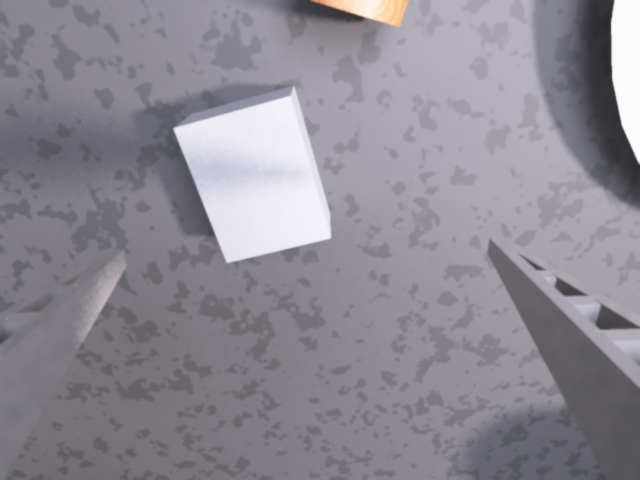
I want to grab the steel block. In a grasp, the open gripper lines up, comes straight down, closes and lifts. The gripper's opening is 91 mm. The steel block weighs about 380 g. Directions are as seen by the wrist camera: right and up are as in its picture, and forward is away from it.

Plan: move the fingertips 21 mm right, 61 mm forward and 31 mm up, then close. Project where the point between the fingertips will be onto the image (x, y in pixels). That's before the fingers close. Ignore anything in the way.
(366, 164)

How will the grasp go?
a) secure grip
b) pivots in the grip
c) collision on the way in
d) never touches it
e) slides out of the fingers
c

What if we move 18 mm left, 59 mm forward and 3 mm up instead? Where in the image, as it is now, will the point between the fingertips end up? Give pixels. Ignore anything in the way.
(261, 240)

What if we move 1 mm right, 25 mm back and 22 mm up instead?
(307, 142)
